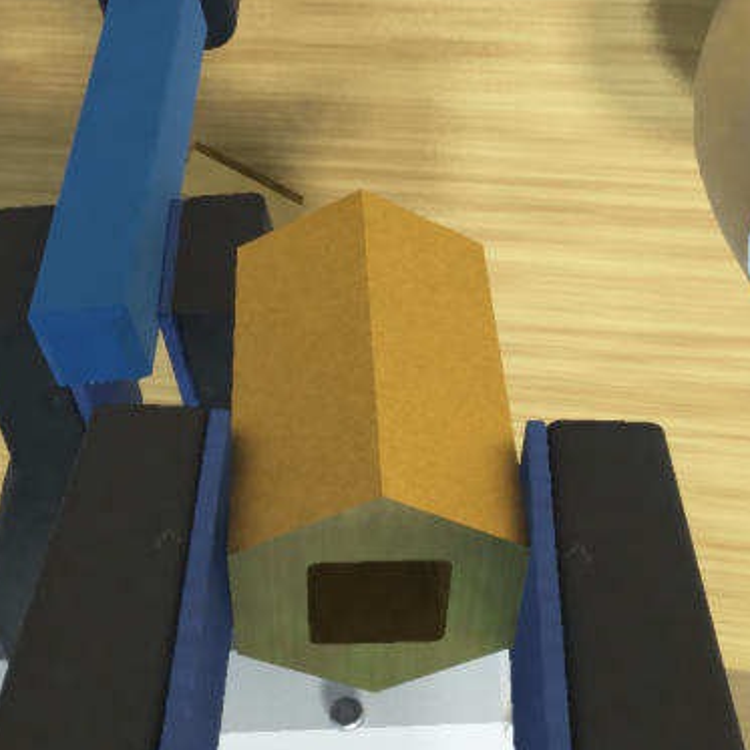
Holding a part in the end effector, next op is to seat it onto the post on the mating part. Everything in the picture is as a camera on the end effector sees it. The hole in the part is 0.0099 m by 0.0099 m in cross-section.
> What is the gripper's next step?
Swing the part's back end 3° to the left, pivoting on its leading end. Roll it 9° anticlockwise, as seen from its back end. Move the part 23.3 mm to the left and 13.2 mm away from the viewer. Then push it straight on.

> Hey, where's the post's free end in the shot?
(89, 356)

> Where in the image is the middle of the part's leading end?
(359, 297)

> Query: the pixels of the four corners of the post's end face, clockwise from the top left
(34, 330), (118, 321), (141, 381), (61, 390)

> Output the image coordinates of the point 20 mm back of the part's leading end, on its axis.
(370, 472)

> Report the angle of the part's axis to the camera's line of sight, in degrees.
42°

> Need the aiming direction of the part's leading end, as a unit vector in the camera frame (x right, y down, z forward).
[-0.04, -0.74, 0.67]

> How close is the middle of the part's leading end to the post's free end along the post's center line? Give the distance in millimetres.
1.9 mm

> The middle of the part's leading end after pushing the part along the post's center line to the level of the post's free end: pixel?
(359, 282)

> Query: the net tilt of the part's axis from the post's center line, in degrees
3°
